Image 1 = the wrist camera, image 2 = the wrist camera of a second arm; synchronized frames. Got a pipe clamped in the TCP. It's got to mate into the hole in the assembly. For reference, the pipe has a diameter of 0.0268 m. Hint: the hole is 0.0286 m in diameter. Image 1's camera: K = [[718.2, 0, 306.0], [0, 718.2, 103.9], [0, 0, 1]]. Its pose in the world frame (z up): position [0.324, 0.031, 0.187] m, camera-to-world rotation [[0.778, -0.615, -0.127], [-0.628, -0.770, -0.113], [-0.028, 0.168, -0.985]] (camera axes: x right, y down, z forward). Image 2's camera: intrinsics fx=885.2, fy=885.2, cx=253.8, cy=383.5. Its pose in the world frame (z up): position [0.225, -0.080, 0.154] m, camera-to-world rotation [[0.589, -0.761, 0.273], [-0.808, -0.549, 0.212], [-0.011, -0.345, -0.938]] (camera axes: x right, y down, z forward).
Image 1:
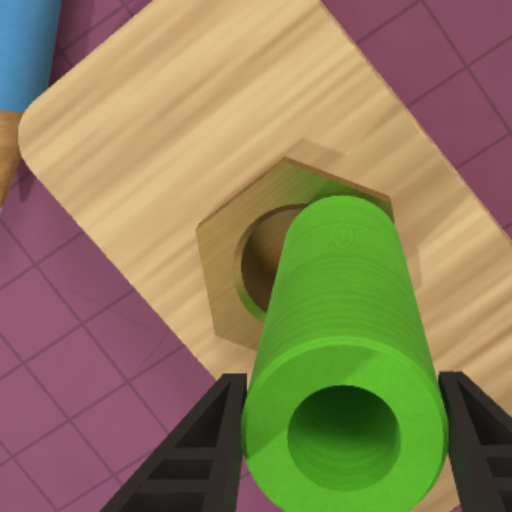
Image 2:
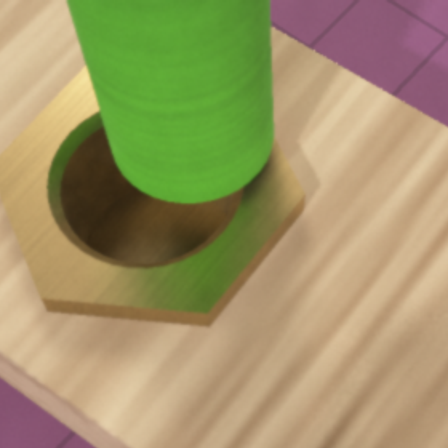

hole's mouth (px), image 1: (301, 270)
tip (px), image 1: (342, 253)
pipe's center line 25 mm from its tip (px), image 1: (342, 296)
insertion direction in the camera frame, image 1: [0.03, -0.17, 0.99]
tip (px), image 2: (192, 133)
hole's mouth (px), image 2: (145, 180)
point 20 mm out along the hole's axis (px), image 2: (127, 101)
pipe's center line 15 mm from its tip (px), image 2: (181, 68)
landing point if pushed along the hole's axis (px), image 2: (193, 141)
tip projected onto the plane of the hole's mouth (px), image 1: (342, 249)
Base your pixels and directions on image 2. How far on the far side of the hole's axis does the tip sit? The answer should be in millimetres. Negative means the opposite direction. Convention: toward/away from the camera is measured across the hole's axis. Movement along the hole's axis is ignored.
6
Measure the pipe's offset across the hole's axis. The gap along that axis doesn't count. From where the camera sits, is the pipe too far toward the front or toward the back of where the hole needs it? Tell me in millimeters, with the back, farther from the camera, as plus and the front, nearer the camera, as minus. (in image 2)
+6 mm
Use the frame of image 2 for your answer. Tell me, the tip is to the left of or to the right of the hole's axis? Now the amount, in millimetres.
9 mm right
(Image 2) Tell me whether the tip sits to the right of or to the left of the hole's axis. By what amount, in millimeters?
9 mm right
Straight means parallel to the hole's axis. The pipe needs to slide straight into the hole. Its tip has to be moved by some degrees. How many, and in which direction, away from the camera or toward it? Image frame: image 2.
2 degrees, away from the camera.
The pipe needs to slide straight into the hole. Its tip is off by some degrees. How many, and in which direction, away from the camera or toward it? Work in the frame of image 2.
2 degrees, toward the camera.
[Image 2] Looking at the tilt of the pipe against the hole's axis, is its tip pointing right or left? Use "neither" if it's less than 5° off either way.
neither
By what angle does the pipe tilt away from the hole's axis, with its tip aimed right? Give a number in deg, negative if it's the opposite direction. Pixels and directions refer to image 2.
1
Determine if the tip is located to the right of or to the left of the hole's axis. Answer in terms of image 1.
right
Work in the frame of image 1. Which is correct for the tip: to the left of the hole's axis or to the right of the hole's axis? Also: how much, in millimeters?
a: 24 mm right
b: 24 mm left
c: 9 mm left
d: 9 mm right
d
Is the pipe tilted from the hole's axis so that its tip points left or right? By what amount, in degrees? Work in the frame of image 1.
1° right
